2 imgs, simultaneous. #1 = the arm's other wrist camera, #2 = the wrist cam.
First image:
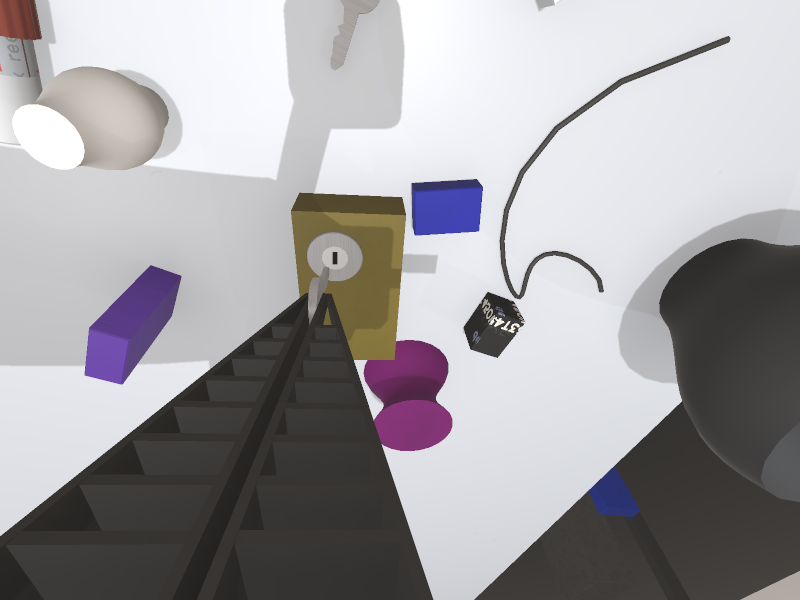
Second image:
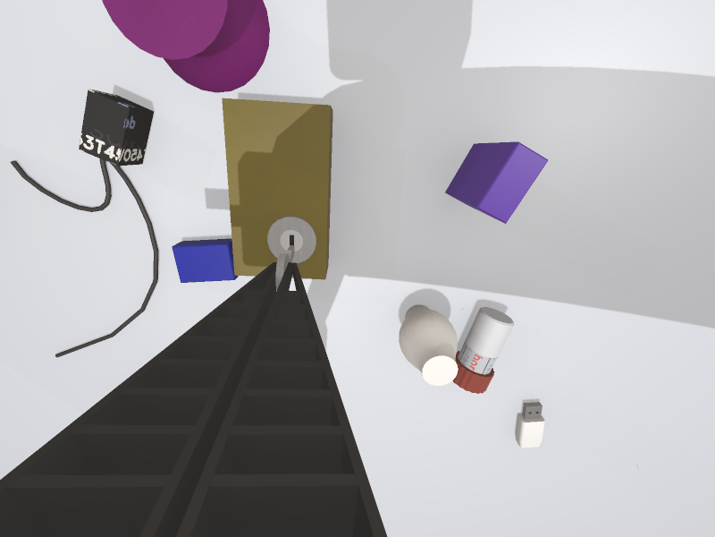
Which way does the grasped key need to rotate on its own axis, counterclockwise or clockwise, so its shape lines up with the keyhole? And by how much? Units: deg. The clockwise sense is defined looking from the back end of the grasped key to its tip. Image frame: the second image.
0°

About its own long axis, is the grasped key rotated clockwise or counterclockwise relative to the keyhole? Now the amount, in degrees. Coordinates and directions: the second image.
0°

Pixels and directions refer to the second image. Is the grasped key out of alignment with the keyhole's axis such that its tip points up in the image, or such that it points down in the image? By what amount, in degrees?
7° up

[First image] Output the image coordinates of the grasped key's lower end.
[327, 271]

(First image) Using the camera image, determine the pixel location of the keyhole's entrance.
[335, 258]

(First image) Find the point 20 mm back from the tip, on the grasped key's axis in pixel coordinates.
[320, 290]

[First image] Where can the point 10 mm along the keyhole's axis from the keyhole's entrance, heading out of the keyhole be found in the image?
[333, 268]

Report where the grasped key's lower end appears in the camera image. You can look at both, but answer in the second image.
[292, 247]

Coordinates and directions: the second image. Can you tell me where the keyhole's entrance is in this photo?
[291, 240]

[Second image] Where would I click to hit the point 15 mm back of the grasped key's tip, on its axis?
[288, 259]

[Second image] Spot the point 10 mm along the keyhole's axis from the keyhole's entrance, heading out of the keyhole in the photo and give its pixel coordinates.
[288, 246]

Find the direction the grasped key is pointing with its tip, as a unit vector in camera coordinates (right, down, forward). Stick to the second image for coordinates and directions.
[-0.04, -0.46, 0.89]

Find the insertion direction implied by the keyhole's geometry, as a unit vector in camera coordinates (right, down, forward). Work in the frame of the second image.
[-0.02, -0.34, 0.94]

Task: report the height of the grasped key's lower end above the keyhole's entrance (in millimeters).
12.0

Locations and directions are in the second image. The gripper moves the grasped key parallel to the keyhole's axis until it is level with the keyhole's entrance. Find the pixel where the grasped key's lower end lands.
[296, 240]

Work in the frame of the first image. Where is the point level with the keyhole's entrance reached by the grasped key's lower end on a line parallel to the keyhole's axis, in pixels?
[329, 258]

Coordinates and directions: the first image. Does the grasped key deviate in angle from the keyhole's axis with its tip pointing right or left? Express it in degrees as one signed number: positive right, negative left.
3

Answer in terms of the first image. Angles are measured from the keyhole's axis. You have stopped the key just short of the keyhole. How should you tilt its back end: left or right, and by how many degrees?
Right, 3°

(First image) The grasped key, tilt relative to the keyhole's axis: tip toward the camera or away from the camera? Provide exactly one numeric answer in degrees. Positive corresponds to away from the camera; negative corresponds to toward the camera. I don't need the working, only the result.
7

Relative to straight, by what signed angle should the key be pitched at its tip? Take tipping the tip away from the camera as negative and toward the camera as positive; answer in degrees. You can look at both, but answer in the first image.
+7°

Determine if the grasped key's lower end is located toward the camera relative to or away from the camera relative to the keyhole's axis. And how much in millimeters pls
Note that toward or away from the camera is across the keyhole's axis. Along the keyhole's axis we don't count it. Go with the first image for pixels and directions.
0.6 mm away

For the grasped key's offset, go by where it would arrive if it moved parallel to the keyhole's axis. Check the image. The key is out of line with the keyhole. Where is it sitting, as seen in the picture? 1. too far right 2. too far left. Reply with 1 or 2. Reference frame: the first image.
2
